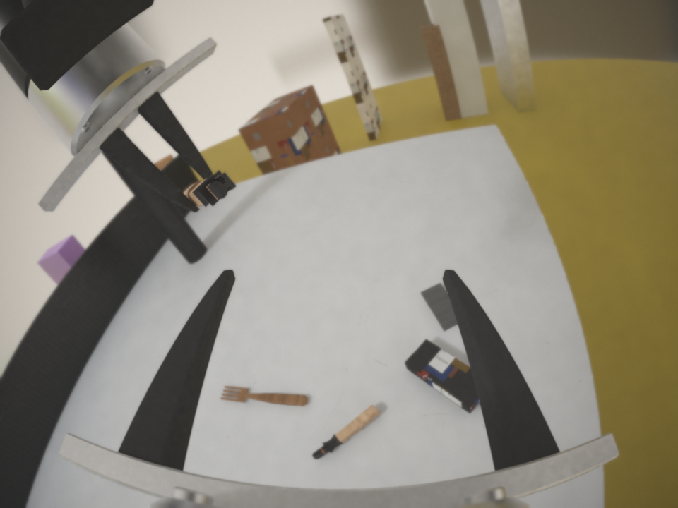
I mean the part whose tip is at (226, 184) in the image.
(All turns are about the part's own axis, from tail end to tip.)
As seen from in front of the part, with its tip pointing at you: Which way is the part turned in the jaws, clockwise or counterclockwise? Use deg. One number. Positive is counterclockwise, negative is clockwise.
-3.4
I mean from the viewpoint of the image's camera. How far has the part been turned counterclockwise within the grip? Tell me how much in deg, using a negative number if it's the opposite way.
-3.4
